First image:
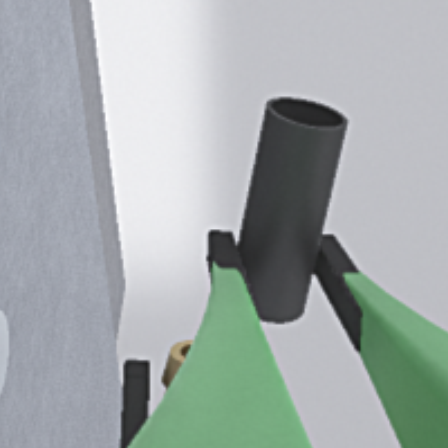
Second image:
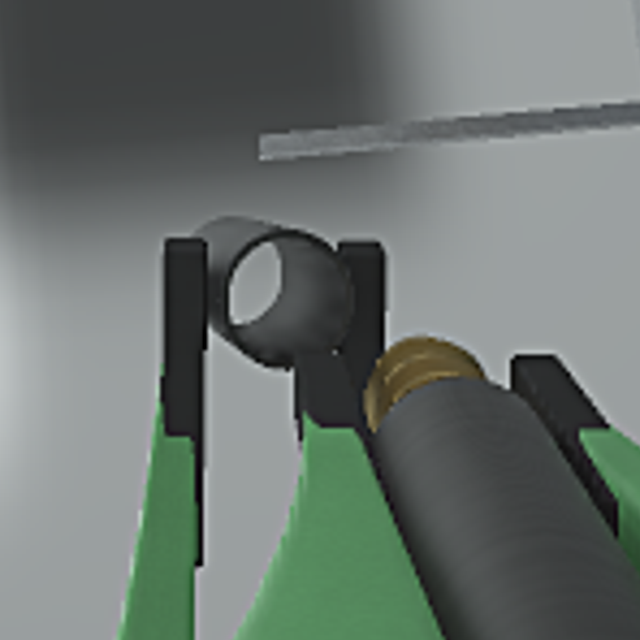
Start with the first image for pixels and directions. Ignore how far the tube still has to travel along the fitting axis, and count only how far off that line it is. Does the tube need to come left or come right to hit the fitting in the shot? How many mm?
Left, 14.9 mm
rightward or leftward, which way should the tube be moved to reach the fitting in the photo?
leftward
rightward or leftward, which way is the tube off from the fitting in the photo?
rightward
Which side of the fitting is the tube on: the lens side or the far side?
the far side
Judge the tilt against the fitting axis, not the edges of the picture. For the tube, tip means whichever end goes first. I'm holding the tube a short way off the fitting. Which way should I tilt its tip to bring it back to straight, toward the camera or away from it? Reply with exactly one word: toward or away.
toward
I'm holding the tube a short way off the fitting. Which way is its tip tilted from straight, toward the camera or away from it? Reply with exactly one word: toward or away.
away
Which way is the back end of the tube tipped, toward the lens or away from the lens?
Toward the lens
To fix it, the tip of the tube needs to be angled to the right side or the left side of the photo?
It needs to be angled to the right side.
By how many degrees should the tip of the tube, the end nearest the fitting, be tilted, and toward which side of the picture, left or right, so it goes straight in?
8° to the right
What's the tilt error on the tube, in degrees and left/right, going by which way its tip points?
8° left
